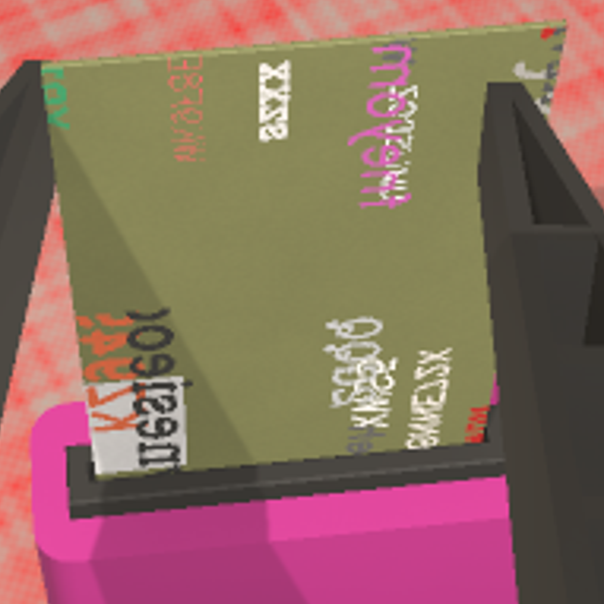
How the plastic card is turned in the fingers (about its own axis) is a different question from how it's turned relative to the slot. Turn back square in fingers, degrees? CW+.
+9°
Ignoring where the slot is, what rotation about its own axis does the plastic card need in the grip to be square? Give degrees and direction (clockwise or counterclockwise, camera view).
9° clockwise
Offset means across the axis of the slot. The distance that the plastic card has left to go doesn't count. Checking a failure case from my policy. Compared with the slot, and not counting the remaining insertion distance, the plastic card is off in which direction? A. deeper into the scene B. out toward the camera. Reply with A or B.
B
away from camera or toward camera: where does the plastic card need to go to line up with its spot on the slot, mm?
away from camera, 1.1 mm
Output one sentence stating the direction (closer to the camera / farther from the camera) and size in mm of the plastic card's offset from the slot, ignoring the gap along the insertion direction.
The plastic card is 1.1 mm closer to the camera.
